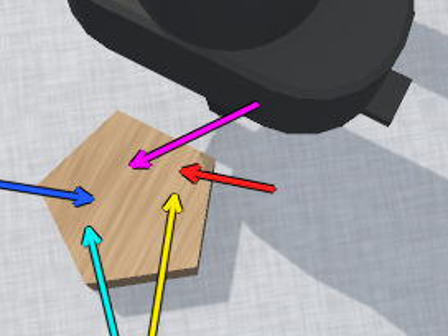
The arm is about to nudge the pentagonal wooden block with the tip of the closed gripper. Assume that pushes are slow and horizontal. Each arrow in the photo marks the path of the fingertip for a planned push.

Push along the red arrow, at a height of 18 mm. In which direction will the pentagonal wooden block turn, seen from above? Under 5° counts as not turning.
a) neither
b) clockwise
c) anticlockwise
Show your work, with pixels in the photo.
The push goes from (272, 189) to (183, 171).
In the photo, it goes mostly left.
The center of mass is at (133, 206).
The push's line passes above the center of mass.
Pushing left, above the center of mass, turns it counterclockwise.
Answer: c
